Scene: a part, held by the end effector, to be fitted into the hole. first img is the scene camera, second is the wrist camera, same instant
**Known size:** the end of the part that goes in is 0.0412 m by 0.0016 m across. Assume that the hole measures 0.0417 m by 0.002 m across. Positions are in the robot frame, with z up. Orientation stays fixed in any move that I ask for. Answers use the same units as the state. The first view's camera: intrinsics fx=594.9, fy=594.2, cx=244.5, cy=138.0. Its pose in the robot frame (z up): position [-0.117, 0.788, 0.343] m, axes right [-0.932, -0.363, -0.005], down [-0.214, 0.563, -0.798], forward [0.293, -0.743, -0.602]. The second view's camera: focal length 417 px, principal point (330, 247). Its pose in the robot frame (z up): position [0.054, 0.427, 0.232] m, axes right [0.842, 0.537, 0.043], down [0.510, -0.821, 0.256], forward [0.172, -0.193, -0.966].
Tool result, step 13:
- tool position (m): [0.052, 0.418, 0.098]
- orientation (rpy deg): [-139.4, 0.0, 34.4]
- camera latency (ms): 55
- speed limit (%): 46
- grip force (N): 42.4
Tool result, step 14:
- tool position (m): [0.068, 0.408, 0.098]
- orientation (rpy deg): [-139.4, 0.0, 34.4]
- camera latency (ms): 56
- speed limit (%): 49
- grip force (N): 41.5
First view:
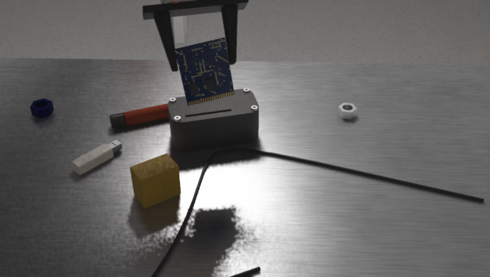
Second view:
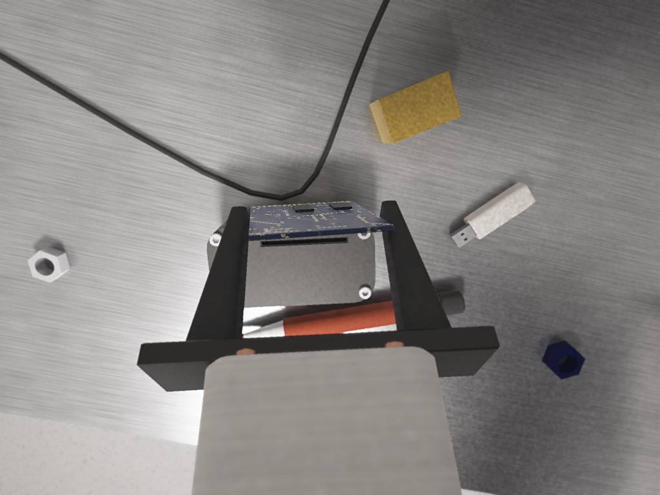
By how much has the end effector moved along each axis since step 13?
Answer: [0.016, -0.010, 0.000]
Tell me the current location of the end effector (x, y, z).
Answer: [0.068, 0.408, 0.098]
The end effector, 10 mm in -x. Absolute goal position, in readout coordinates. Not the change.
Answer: [0.058, 0.408, 0.098]
